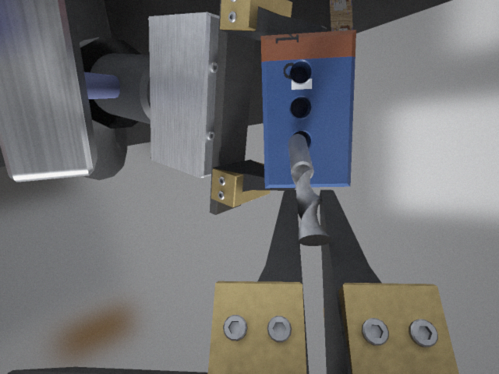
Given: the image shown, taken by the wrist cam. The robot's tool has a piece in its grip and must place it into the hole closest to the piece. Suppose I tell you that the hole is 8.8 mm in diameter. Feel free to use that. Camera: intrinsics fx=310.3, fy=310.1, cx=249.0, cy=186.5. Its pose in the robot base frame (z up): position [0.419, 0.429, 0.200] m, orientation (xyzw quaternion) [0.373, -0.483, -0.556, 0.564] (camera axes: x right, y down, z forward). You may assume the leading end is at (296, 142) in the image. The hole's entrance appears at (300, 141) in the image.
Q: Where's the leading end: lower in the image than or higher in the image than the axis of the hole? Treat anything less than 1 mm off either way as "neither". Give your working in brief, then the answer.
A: Leading end at (296, 142), hole at (300, 141)
Gap along the axis ≈ 3.0 mm
Pushed straight in, it lands at (296, 141)
Its miss has a component of 0.3 px toward the bottom of the picture
Scale that way ≈ 2.34 px/mm
Offset = 0.3 / 2.34 = 0.1 mm
=> neither
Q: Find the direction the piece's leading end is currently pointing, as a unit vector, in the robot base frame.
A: [-0.98, -0.02, -0.22]
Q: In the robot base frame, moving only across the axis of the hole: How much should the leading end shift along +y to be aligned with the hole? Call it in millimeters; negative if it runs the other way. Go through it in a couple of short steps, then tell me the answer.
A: Move right ≈ 1.8 mm, along [0.00, -0.99, 0.13]
Move toward the bottom of the picture ≈ -0.1 mm, along [0.04, 0.13, 0.99]
y: 1.8 × -0.99 + -0.1 × 0.13 = -1.8 mm
=> -1.8
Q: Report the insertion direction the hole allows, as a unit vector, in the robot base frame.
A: [-1.00, 0.00, 0.04]
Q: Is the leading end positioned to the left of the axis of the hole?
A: Yes
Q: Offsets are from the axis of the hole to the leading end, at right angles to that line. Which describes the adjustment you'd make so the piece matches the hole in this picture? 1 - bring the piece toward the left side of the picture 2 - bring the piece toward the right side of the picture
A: 2
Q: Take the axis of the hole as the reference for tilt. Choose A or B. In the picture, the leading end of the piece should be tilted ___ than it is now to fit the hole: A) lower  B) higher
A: A
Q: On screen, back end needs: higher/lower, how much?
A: Higher, 15°
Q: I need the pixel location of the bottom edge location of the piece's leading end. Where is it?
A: (296, 148)
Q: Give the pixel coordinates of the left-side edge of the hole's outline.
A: (290, 141)
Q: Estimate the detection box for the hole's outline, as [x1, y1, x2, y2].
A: [290, 131, 311, 151]
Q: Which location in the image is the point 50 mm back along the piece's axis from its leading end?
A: (308, 203)
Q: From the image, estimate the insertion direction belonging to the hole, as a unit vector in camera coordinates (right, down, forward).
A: [0.09, -0.23, 0.97]
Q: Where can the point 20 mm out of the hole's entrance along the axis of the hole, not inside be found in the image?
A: (304, 146)
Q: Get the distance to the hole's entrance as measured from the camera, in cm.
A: 13.7 cm
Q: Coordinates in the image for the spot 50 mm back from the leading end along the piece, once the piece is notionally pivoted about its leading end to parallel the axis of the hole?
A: (307, 159)
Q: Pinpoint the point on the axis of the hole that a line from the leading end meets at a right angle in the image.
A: (301, 141)
